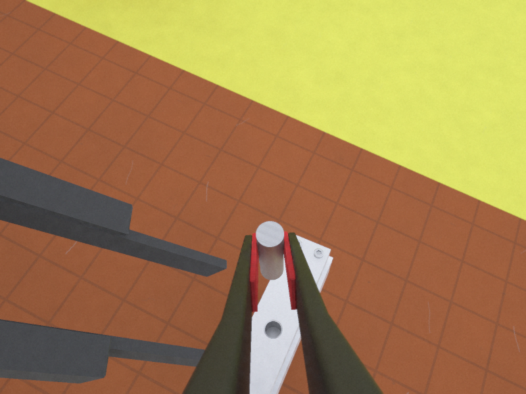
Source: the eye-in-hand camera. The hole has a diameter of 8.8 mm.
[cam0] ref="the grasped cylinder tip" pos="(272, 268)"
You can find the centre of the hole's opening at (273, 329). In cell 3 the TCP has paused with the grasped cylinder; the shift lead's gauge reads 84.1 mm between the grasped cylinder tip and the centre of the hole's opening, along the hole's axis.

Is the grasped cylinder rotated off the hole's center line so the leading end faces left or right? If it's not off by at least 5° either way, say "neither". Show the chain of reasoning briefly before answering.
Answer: Leading end at (272, 268)
30 mm back along its center line: (270, 235)
If it were straight, that would be at (270, 235)
The difference has a component of 0.8 px left
At about 3.3 px/mm, that's 0.8 / 3.3 = 0.2 mm
Its tail end leans asin(0.2 / 30) = 0° that way
=> neither

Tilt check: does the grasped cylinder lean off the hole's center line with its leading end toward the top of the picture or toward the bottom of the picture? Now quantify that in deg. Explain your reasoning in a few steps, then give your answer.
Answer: Leading end at (272, 268)
30 mm back along its center line: (270, 235)
If it were straight, that would be at (270, 235)
The difference has a component of 0.0 px toward the bottom of the picture
At about 3.01 px/mm, that's 0.0 / 3.01 = 0.0 mm
Its tail end leans asin(0.0 / 30) = 0° that way
=> 0°

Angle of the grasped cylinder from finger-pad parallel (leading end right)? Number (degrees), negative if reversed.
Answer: 0

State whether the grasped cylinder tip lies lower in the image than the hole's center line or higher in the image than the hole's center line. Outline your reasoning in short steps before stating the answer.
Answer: Leading end at (272, 268), hole at (273, 329)
Gap along the axis ≈ 84.1 mm
Pushed straight in, it lands at (273, 322)
Its miss has a component of 6.8 px toward the top of the picture
Scale that way ≈ 1.9 px/mm
Offset = 6.8 / 1.9 = 3.6 mm
=> Higher

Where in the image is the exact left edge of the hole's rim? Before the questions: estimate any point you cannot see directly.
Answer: (264, 329)

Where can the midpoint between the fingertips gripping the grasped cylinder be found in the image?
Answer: (270, 244)

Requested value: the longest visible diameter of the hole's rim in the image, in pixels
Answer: 17

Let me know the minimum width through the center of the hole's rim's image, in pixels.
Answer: 16

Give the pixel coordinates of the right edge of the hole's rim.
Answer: (281, 329)

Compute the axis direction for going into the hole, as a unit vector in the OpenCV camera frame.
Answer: [0.02, 0.48, 0.88]

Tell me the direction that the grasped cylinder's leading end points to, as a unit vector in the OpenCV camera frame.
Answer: [0.03, 0.48, 0.88]

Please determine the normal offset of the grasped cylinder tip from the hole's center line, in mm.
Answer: 3.6
